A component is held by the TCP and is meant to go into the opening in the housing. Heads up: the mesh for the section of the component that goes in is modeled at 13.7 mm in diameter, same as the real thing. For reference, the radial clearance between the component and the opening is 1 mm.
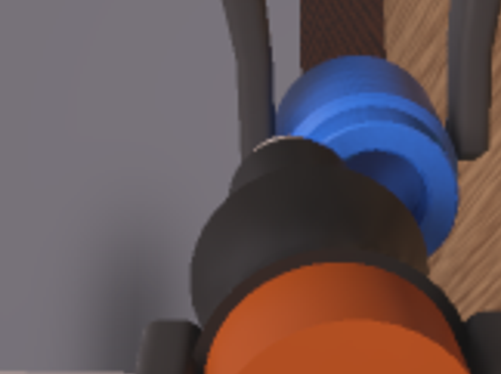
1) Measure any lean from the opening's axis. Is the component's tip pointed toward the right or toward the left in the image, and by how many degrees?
Toward the left, 2°
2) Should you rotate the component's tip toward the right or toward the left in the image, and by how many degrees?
Toward the right, 2°
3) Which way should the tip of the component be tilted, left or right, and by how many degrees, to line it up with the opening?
Right, 2 degrees
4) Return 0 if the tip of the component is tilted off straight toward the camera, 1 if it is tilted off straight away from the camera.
1
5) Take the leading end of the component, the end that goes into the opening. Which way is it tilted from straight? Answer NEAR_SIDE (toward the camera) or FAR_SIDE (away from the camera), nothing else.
FAR_SIDE
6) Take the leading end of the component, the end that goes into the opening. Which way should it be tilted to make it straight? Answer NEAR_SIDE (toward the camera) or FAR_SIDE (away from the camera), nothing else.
NEAR_SIDE
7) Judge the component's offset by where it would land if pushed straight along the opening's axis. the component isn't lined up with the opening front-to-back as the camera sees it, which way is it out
forward, toward the camera
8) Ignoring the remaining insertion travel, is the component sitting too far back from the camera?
No.
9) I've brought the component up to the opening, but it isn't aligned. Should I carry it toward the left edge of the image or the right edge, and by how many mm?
The right edge, 11.2 mm
